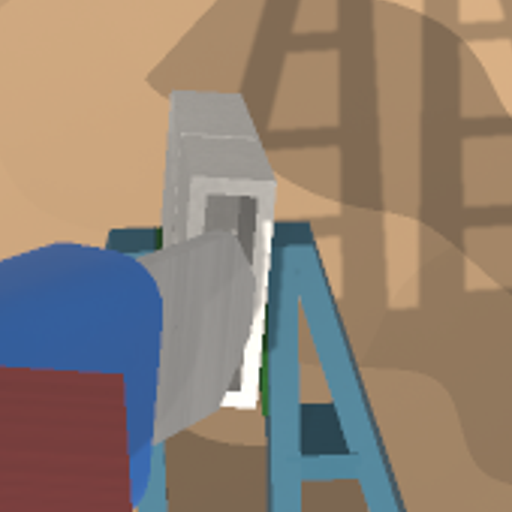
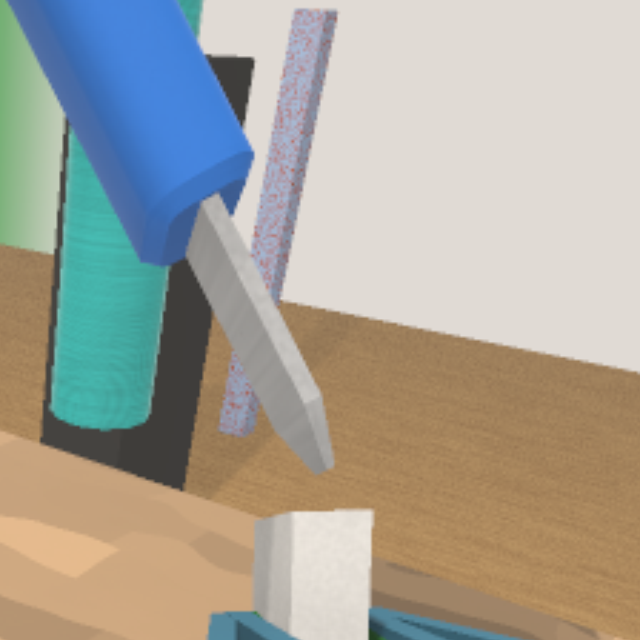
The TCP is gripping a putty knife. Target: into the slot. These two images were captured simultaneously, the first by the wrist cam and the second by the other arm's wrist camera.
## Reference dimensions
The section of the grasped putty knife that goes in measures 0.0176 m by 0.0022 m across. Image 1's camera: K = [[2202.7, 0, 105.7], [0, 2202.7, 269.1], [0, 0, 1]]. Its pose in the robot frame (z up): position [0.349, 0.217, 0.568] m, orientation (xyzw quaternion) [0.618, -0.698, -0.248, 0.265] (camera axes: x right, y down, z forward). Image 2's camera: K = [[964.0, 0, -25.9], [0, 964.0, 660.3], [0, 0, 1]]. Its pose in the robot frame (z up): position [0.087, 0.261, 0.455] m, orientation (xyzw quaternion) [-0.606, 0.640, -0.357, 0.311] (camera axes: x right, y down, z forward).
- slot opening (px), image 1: [224, 293]
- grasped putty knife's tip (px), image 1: [248, 305]
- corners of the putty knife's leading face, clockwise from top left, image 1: [246, 277], [256, 279], [251, 333], [241, 331]
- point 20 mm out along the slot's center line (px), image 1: [237, 349]
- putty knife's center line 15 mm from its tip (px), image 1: [186, 334]
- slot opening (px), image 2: [307, 516]
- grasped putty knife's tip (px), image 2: [325, 471]
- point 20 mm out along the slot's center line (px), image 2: [312, 352]
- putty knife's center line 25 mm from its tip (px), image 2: [234, 292]
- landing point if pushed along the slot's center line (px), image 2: [323, 516]
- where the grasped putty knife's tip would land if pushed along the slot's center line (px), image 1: [244, 291]
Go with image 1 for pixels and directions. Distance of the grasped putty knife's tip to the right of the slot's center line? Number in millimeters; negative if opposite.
2.1
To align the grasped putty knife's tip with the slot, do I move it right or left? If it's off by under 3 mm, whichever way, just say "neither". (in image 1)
neither
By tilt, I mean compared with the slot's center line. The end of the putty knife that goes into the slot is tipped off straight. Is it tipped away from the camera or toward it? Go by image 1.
away
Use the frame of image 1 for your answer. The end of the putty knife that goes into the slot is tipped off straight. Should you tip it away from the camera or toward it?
toward
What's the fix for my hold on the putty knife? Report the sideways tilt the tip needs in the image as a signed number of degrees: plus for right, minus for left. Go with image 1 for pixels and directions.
-25°
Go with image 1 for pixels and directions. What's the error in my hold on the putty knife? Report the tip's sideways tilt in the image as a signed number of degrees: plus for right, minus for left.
25°
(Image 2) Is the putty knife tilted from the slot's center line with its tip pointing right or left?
right
